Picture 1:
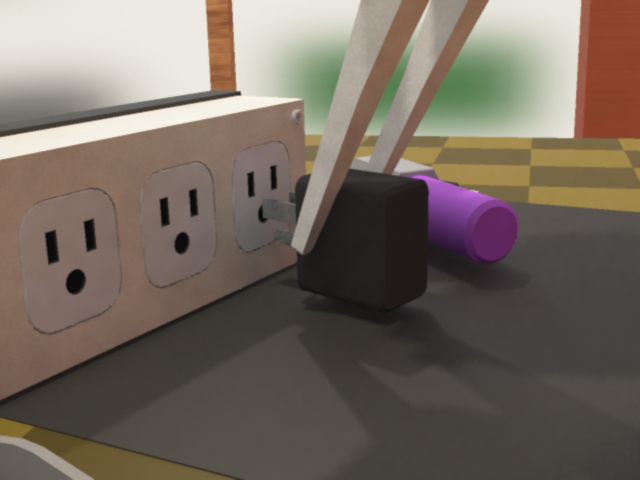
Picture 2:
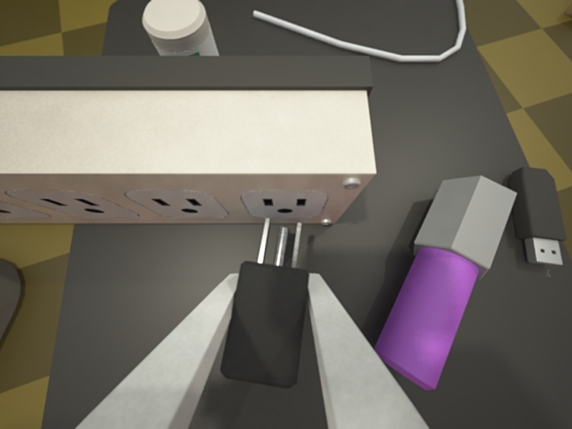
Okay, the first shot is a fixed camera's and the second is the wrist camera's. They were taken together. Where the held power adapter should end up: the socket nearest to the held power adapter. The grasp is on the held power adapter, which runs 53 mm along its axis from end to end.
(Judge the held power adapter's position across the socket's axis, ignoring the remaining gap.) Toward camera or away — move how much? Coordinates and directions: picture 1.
1.7 mm toward the camera.
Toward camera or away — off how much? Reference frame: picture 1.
1.7 mm away from the camera.
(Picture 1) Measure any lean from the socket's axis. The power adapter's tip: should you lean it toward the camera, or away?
toward
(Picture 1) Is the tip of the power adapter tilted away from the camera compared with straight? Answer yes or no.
yes
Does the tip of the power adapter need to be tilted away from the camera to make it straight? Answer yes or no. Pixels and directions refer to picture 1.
no
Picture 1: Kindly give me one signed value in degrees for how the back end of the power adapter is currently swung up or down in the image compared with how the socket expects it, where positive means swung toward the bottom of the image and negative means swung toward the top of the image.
+2.9°
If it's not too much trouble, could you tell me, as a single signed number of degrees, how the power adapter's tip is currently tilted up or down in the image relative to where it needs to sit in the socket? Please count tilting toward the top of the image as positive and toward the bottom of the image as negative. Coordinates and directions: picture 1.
+2.9°
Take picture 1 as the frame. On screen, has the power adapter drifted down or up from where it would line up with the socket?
Down
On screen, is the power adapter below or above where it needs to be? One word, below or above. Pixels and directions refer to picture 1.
below
